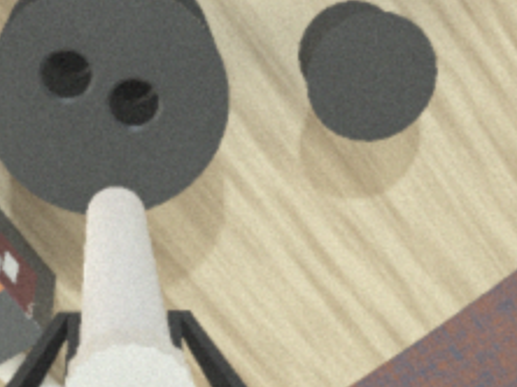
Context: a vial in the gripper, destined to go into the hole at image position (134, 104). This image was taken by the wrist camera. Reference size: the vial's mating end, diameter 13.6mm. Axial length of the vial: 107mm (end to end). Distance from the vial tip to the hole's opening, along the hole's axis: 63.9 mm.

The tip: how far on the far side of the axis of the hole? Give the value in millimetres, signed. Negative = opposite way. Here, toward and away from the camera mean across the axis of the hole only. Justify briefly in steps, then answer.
Tip at (116, 213), hole at (134, 104)
Gap along the axis ≈ 63.9 mm
Pushed straight in, it lands at (116, 123)
Its miss has a component of 19.1 px away from the camera
Scale that way ≈ 3.13 px/mm
Offset = 19.1 / 3.13 = 6.1 mm
Answer: 6.1
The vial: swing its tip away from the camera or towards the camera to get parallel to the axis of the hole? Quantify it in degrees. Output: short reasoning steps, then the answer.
Tip at (116, 213)
50 mm back along its center line: (120, 275)
If it were straight, that would be at (115, 324)
The difference has a component of 46.1 px towards the camera
At about 4.51 px/mm, that's 46.1 / 4.51 = 10.2 mm
Its rear end leans asin(10.2 / 50) = 12° that way, so its tip points away from the camera
Answer: towards, 12°
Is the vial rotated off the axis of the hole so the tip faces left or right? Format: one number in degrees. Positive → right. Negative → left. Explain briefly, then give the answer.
Tip at (116, 213)
50 mm back along its center line: (120, 275)
If it were straight, that would be at (115, 324)
The difference has a component of 6.1 px right
At about 5.36 px/mm, that's 6.1 / 5.36 = 1.1 mm
Its rear end leans asin(1.1 / 50) = 1° that way, so its tip points left
Answer: -1
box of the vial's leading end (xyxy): [90, 189, 141, 238]
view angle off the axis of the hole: 19°
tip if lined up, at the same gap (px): (138, 190)
